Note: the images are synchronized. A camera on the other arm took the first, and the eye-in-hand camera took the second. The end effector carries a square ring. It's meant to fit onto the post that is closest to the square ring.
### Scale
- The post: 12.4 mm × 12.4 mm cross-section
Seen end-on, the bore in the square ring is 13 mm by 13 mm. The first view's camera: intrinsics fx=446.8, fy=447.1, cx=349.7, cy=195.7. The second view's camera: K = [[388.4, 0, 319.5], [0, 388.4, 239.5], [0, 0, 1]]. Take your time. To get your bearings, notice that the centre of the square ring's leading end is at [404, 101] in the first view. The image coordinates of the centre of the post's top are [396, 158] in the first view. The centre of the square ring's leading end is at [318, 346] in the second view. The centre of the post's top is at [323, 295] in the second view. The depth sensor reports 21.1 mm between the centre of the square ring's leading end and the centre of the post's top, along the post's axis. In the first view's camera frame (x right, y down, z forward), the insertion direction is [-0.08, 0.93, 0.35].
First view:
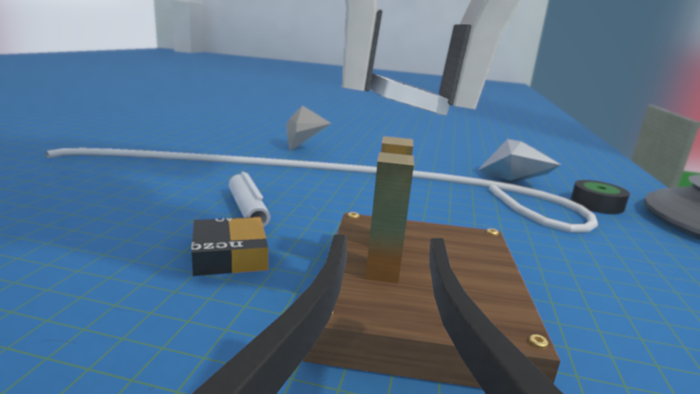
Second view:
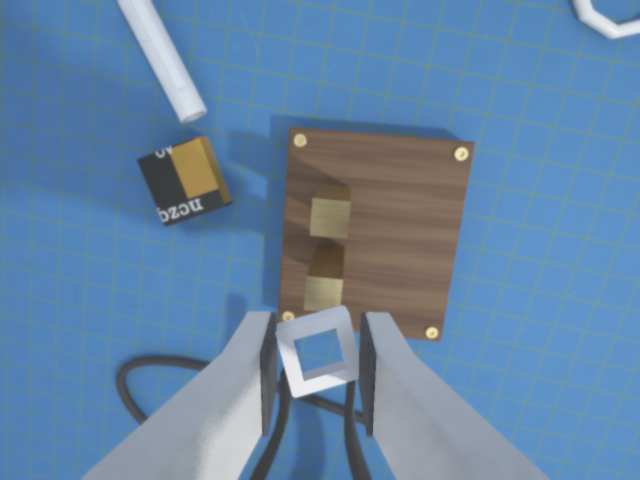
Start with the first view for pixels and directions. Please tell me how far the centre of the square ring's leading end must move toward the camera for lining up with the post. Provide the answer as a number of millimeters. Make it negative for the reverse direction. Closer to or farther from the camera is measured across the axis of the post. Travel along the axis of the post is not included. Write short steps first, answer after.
The first view: leading end at [404, 101], post at [396, 158]
The second view: leading end at [318, 346], post at [323, 295]
Let g be the gap along the axis, d the offset away from the first view's camera, and s the offset to the right in the first view
s ≈ 0.7 mm
In the first view it looks 18.2 mm out along the axis: 0.96 g + 0.26 d = 18.2
In the second view it looks 15.2 mm out along the axis: 0.37 g - 0.92 d - 0.08 s = 15.2
Solving: g = 21.1 mm, d = -8.1 mm
Answer: -8.1

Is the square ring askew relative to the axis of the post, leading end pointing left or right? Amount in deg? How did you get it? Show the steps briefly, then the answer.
Leading end at [404, 101]
10 mm back along its center line: [415, 70]
If it were straight, that would be at [408, 69]
The difference has a component of 6.9 px right
At about 3.24 px/mm, that's 6.9 / 3.24 = 2.1 mm
Its tail end leans asin(2.1 / 10) = 12° that way, so its leading end points left
Answer: 12° left

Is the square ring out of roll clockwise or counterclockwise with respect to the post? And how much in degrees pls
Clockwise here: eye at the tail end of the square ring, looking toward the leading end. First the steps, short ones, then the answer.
Across its leading end, its midline runs from [374, 92] to [434, 110]
Matched to the post, that would run from [373, 91] to [436, 111]
So it's rolled about 18° counterclockwise
Answer: 18° counterclockwise

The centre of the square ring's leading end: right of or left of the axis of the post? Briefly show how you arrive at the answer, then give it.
Leading end at [404, 101], post at [396, 158]
Gap along the axis ≈ 21.1 mm
Pushed straight on, it lands at [397, 165]
Its miss has a component of 2.0 px right
Scale that way ≈ 2.93 px/mm
Offset = 2.0 / 2.93 = 0.7 mm
Answer: right

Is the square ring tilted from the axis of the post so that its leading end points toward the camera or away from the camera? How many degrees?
5° toward

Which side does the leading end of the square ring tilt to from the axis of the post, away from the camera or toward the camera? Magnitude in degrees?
5° toward

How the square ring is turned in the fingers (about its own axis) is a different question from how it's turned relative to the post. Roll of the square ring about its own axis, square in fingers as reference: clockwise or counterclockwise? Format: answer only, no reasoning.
counterclockwise
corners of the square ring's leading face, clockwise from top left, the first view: [366, 87], [423, 105], [447, 116], [382, 97]
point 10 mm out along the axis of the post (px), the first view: [399, 130]
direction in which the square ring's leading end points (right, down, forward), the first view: [-0.30, 0.91, 0.29]
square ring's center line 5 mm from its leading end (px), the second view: [320, 354]
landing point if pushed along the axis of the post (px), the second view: [323, 316]

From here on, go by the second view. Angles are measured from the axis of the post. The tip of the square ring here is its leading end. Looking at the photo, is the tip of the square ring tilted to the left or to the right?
To the left.

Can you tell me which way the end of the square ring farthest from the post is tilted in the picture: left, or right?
Right
